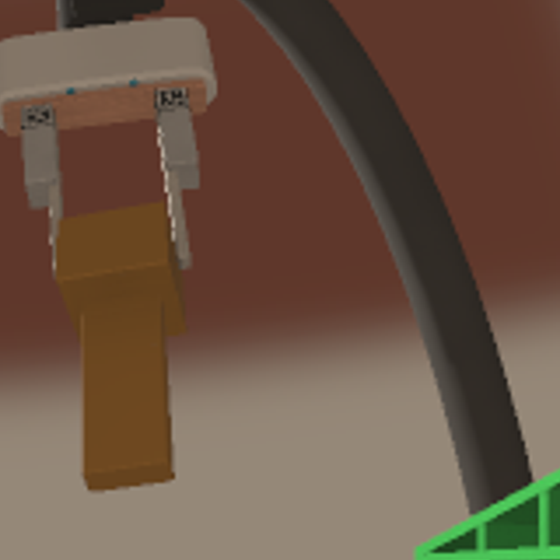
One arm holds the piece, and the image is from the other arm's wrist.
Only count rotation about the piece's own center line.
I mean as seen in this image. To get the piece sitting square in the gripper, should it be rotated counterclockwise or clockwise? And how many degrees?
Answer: 7° clockwise
